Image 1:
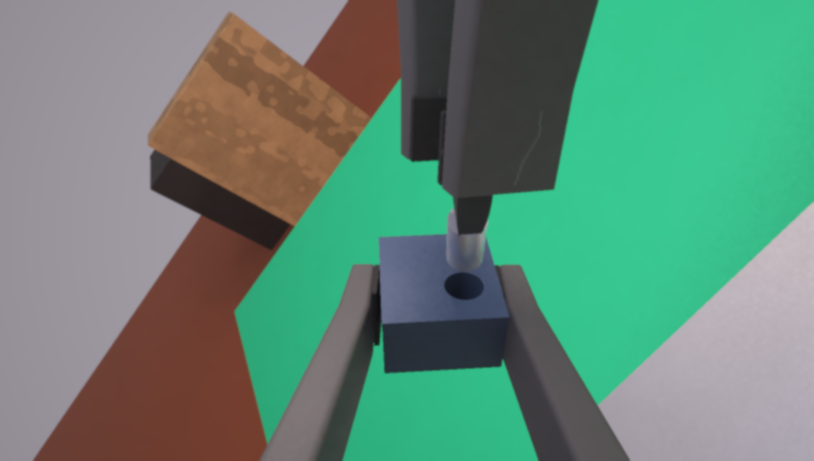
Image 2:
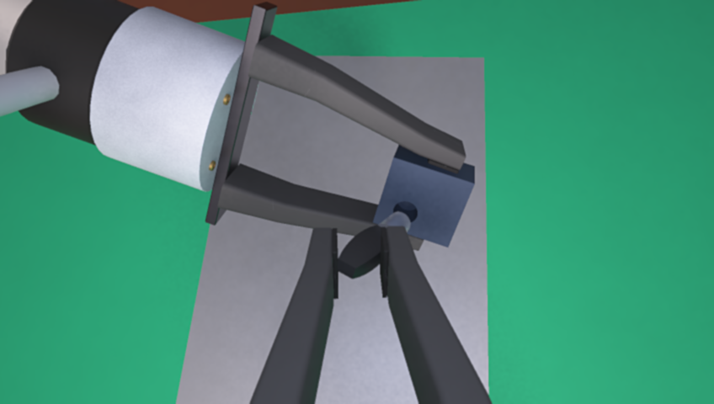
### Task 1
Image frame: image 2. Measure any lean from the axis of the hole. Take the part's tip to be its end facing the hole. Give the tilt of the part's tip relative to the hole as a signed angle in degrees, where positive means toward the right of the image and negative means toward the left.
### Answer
+16°
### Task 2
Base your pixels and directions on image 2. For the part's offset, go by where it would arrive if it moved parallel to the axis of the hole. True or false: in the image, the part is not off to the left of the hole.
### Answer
False
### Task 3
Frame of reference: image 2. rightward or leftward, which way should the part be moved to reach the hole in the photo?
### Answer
rightward
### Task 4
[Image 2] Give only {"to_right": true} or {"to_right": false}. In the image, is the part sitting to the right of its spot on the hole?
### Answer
{"to_right": false}
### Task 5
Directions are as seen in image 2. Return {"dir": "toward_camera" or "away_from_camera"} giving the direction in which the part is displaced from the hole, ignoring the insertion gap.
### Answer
{"dir": "toward_camera"}
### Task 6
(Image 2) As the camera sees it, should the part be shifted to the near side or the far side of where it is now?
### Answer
the far side
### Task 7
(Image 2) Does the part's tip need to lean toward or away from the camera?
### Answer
It needs to lean toward the camera.
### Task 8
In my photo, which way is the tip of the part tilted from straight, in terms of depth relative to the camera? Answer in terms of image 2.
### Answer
Away from the camera
